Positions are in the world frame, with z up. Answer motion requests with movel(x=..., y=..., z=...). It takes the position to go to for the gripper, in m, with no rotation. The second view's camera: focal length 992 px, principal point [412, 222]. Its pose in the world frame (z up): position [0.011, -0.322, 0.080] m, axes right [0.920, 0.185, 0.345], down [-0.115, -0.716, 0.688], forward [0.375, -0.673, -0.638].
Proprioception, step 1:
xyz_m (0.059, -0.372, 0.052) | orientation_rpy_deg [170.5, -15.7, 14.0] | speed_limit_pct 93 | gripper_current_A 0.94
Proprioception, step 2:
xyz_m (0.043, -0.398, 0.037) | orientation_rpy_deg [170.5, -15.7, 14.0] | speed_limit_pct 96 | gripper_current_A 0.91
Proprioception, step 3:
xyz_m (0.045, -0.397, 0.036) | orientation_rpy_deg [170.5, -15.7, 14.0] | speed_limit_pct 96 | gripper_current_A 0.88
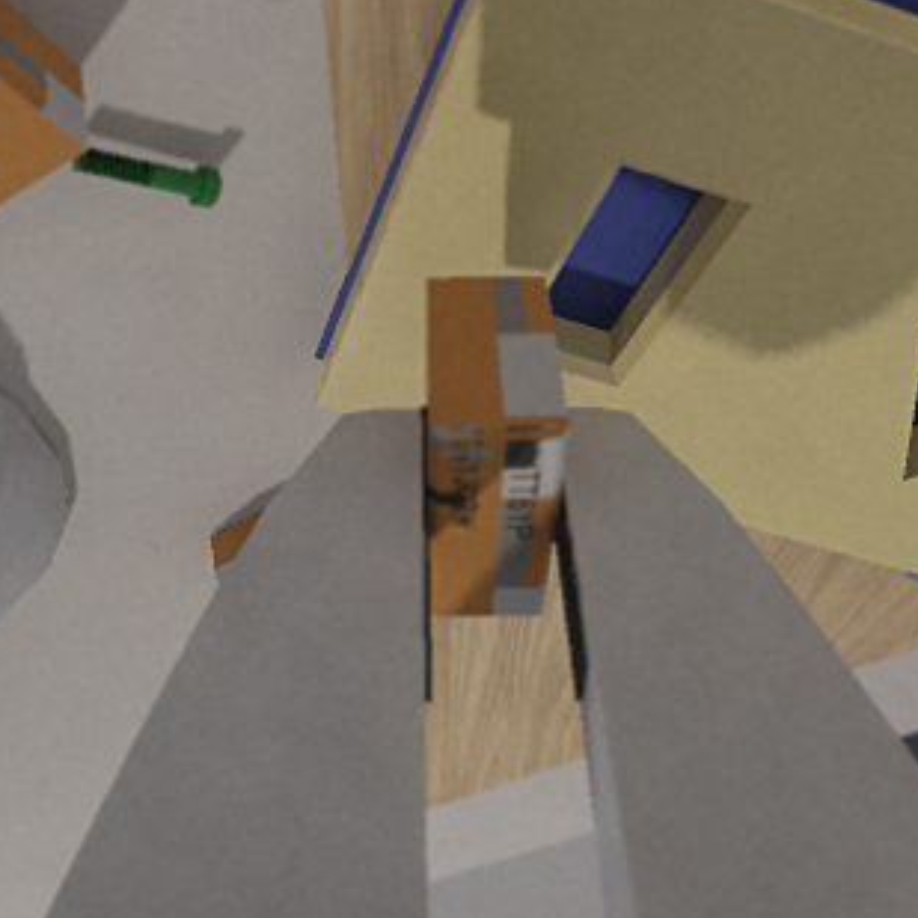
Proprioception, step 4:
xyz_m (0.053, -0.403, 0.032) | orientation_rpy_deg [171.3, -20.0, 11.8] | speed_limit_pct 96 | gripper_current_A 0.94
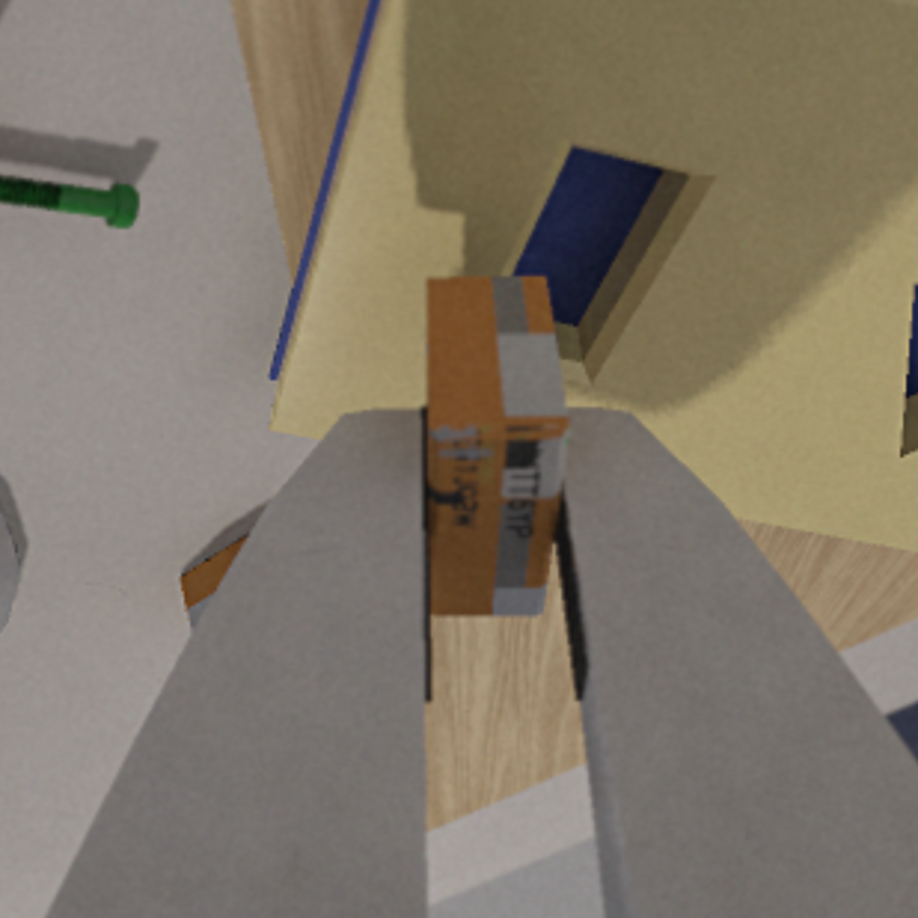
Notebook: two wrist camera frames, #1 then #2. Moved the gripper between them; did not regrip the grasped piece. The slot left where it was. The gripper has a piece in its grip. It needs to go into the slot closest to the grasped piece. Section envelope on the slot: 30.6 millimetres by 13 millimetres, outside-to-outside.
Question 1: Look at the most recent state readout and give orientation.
[171.3, -20.0, 11.8]

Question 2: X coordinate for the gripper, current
0.053

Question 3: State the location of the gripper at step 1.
(0.059, -0.372, 0.052)

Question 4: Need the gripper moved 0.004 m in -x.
movel(x=0.049, y=-0.403, z=0.032)
